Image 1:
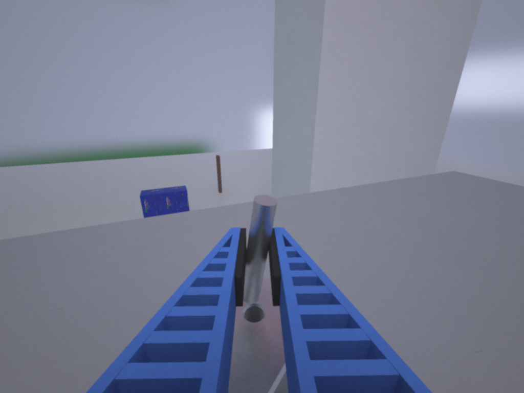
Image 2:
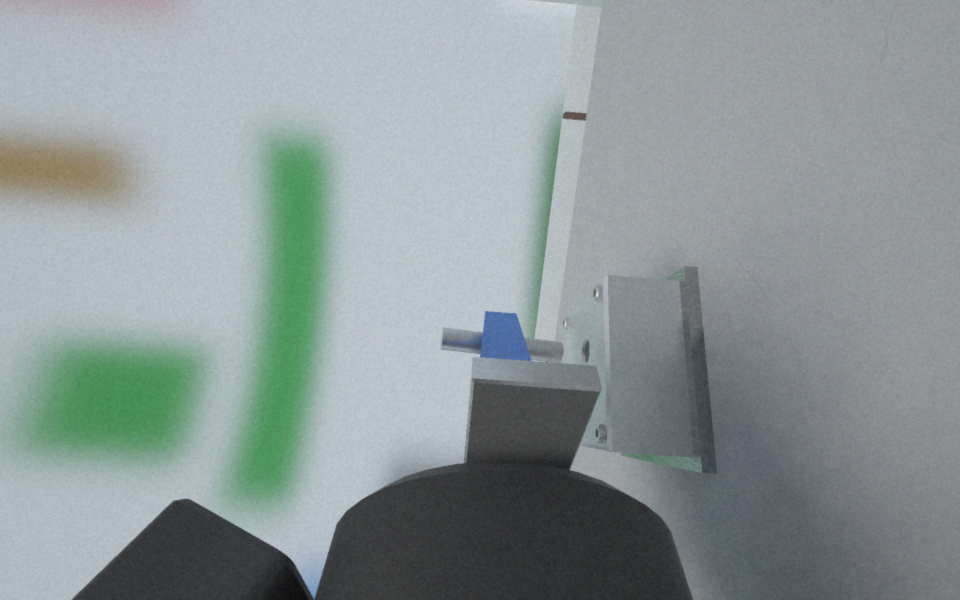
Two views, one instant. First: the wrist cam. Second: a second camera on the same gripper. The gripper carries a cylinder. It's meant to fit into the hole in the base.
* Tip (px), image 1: (249, 295)
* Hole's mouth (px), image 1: (254, 312)
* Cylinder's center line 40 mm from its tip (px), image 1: (262, 220)
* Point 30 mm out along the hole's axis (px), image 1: (253, 259)
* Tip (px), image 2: (559, 352)
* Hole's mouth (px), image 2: (585, 351)
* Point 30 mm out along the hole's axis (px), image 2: (512, 345)
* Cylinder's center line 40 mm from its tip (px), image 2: (463, 340)
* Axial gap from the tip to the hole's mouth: 10.5 mm
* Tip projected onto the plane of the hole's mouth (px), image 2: (584, 354)
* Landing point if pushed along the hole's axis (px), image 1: (250, 312)
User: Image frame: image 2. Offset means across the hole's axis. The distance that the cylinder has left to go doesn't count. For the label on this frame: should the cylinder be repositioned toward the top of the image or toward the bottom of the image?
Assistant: Top
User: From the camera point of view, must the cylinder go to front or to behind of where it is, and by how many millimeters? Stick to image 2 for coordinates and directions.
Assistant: To front, 1.3 mm
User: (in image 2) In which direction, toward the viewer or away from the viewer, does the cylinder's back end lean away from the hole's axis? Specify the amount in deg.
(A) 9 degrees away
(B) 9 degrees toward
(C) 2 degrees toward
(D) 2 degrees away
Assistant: B
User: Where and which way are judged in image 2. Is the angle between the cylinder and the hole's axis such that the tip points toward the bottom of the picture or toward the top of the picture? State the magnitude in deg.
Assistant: Down, 3 degrees
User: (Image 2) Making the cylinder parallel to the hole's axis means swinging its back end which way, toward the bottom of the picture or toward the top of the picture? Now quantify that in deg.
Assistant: Down, 3 degrees
